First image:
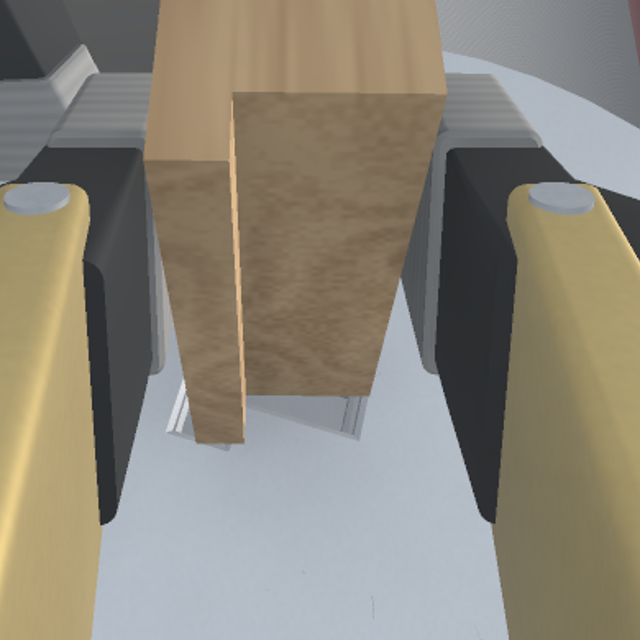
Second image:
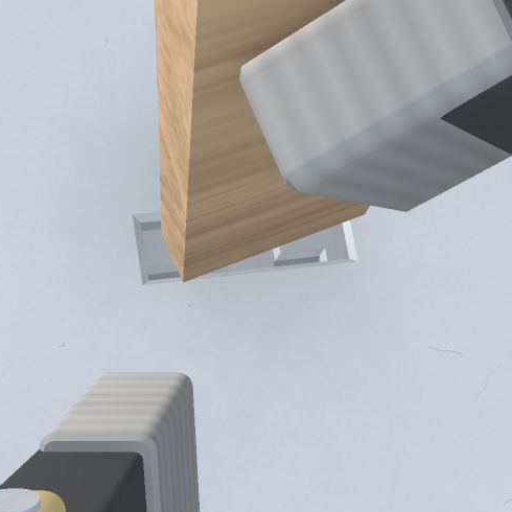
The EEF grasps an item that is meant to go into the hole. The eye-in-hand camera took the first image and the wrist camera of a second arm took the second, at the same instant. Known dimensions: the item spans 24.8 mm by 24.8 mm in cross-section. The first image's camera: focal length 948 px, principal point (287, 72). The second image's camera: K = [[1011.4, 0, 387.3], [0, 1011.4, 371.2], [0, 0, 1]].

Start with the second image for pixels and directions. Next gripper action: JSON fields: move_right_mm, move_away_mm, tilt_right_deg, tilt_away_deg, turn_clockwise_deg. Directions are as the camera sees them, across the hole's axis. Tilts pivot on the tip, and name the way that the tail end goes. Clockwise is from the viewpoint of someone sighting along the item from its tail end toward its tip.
{"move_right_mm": 0.1, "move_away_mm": 0.1, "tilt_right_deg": -1, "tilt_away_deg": 6, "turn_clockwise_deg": 15}
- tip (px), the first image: (284, 358)
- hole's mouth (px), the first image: (281, 369)
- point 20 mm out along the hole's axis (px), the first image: (297, 320)
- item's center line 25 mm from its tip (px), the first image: (287, 285)
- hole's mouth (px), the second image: (236, 174)
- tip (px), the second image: (237, 158)
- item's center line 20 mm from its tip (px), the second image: (249, 89)
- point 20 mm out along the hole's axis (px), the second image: (246, 94)
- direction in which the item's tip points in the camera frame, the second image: [-0.21, 0.17, 0.96]
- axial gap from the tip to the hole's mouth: 4.5 mm
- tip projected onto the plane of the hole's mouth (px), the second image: (235, 175)
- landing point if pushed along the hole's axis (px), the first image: (281, 368)
